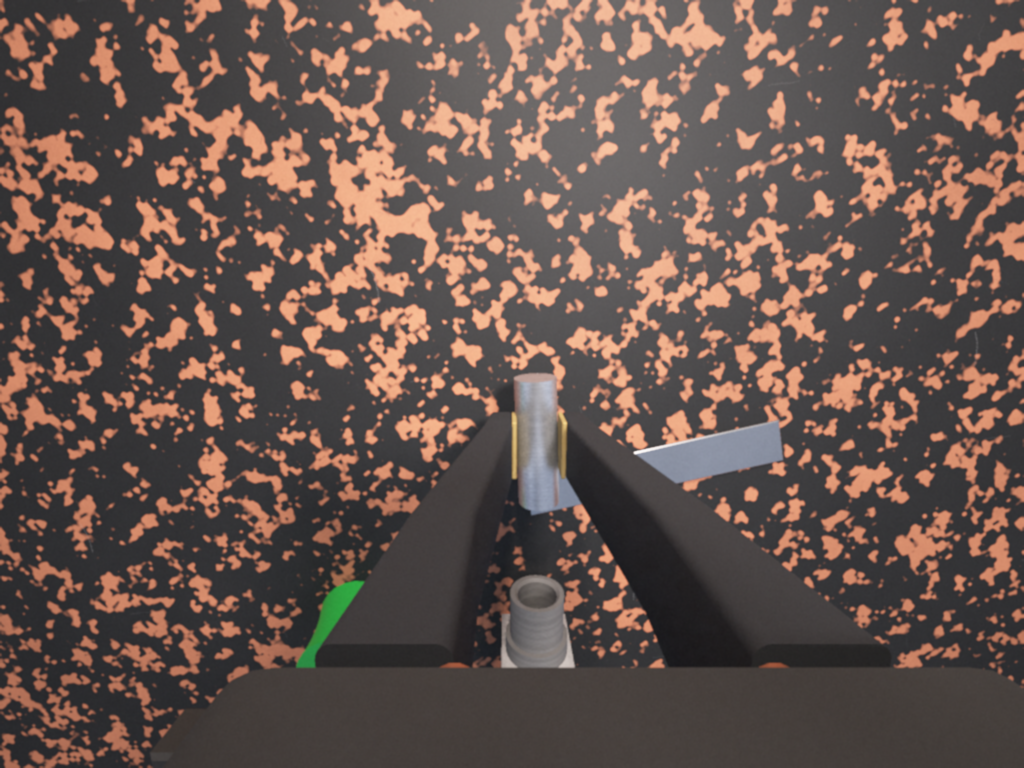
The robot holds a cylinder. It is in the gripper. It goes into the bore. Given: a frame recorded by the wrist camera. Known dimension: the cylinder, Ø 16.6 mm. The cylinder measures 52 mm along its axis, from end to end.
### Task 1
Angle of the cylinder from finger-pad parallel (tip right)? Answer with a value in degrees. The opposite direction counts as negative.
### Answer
2

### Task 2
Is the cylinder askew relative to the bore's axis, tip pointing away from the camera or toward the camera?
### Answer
away

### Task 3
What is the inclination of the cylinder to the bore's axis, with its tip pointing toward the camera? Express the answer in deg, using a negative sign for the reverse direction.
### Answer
-2

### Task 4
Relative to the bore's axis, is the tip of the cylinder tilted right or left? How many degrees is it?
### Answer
2° right

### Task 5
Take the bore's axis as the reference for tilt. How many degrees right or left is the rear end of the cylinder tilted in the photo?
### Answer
2° left.

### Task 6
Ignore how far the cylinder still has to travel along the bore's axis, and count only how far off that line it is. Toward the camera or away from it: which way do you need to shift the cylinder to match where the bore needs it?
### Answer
Away

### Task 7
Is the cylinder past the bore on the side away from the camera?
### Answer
No
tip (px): (538, 500)
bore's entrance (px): (537, 592)
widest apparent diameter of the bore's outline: 39 px
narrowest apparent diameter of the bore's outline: 27 px
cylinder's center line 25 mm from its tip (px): (537, 443)
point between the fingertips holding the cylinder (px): (536, 438)
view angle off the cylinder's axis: 61°
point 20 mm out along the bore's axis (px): (537, 551)
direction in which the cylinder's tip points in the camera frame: [0.04, 0.97, 0.23]
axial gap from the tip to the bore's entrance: 44.1 mm
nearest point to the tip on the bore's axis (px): (538, 499)
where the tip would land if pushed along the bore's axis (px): (537, 594)
